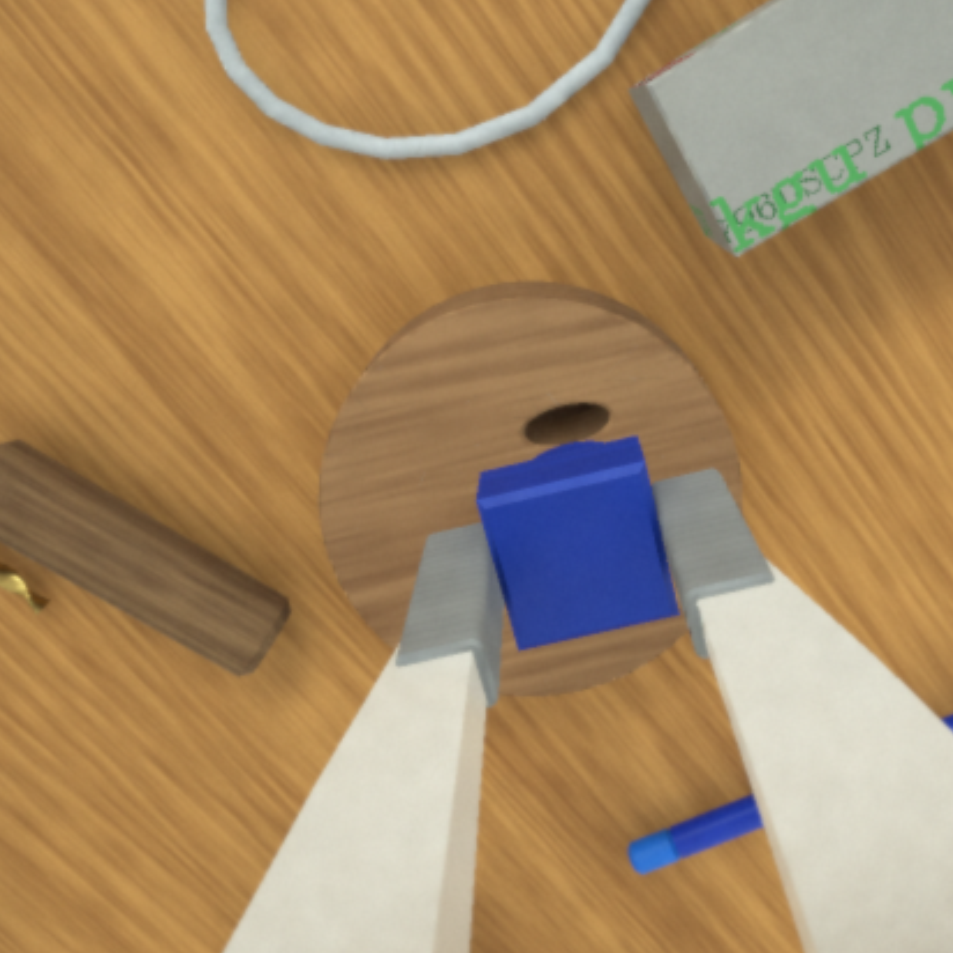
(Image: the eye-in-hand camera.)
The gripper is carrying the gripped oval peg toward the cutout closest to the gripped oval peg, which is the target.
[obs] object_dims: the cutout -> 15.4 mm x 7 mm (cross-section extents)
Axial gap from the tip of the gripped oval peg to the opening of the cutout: 20.7 mm
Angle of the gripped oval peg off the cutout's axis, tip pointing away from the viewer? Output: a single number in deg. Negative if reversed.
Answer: 0
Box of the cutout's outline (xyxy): [524, 403, 610, 447]
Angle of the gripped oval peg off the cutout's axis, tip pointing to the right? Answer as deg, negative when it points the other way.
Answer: 0
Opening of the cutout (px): [567, 425]
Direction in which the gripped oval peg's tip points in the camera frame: [-0.01, -0.33, 0.94]
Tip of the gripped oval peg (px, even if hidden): [570, 461]
